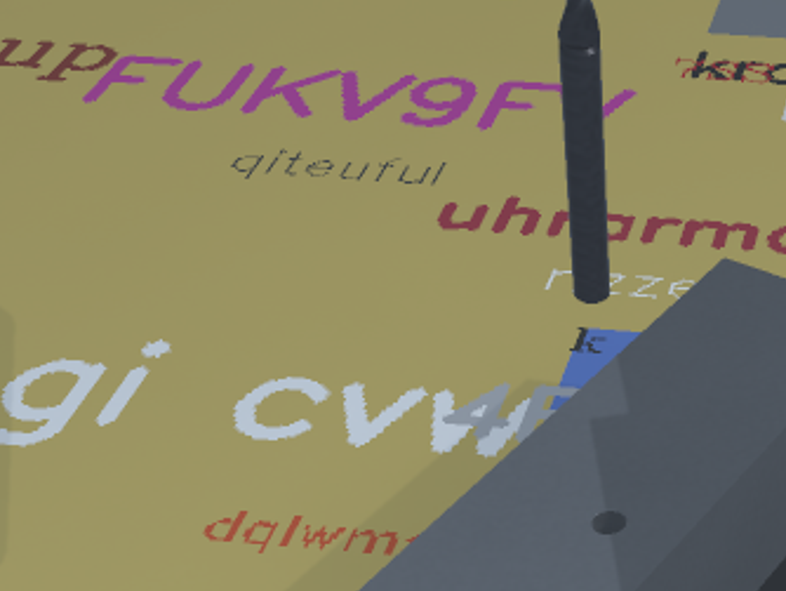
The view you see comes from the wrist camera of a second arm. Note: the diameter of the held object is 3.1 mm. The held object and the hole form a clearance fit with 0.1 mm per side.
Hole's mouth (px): (608, 522)
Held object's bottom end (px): (591, 294)
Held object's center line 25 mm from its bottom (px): (579, 35)
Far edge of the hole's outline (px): (607, 510)
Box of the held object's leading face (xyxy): [573, 283, 610, 306]
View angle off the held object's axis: 50 deg
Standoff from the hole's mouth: 28.3 mm
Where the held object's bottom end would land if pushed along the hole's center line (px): (622, 533)
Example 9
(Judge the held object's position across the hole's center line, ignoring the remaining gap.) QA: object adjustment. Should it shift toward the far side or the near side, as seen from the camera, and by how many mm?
Far side, 1.9 mm
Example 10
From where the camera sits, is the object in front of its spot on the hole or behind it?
in front
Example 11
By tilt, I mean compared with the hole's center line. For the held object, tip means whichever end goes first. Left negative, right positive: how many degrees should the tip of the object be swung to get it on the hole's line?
3°
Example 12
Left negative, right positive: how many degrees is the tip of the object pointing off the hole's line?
-3°
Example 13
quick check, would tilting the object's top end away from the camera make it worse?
no
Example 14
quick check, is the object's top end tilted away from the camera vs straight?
no
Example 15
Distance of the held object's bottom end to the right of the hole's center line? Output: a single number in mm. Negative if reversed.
1.1
